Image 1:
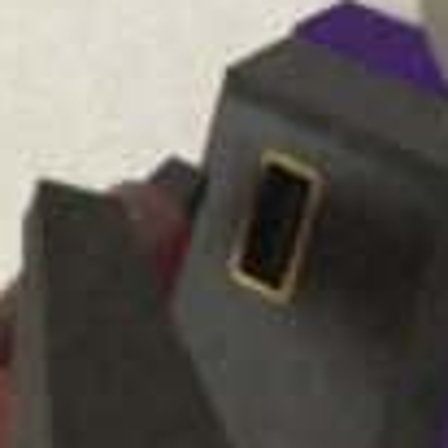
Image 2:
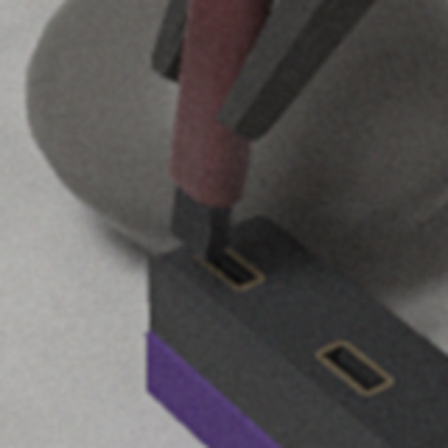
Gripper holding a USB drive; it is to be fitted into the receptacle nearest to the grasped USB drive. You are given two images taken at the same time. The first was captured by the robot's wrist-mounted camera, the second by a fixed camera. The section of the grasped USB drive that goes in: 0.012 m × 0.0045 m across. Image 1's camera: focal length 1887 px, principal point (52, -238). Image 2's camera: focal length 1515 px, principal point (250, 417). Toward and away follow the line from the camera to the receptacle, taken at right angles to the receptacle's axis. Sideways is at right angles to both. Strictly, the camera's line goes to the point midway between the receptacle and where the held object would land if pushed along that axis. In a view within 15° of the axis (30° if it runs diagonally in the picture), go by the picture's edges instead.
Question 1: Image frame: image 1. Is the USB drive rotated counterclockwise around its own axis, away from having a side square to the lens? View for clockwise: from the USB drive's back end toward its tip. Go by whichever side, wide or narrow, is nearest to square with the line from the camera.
Yes
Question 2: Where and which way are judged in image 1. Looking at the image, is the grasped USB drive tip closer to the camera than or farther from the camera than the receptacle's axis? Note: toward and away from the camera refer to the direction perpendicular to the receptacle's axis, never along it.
Farther
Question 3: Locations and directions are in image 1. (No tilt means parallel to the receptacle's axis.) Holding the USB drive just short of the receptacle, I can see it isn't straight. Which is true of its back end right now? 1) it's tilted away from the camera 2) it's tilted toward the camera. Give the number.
2
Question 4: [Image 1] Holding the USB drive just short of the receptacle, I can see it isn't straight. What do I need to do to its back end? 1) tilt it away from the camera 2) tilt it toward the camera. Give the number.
1
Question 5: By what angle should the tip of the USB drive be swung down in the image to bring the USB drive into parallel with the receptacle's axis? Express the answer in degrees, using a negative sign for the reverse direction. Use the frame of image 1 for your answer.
7
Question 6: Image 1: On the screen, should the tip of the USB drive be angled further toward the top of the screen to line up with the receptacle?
No
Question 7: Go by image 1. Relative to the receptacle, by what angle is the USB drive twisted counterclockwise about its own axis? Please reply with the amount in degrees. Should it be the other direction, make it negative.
-3
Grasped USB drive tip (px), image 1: (174, 216)
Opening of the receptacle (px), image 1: (274, 226)
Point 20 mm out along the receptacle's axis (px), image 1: (181, 292)
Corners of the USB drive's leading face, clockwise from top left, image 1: (171, 152), (213, 171), (177, 279), (136, 259)
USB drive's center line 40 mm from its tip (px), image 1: (10, 394)
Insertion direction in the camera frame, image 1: [0.52, -0.09, 0.85]
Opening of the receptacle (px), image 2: (229, 266)
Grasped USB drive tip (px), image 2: (196, 246)
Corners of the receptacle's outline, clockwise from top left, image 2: (198, 255), (220, 246), (261, 278), (238, 288)
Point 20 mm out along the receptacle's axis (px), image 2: (231, 174)
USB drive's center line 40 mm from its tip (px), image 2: (227, 35)
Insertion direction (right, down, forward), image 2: [-0.03, 0.75, 0.66]
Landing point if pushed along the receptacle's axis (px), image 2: (196, 280)
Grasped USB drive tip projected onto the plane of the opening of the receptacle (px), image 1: (209, 193)
